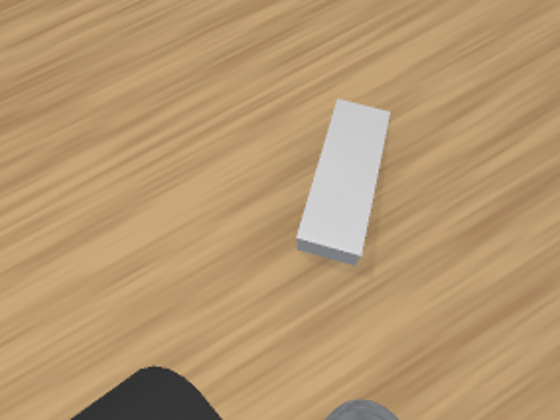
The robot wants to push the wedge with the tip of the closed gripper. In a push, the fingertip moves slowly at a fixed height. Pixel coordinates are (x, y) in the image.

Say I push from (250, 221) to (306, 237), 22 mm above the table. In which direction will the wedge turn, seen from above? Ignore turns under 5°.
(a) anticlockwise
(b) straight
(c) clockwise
a
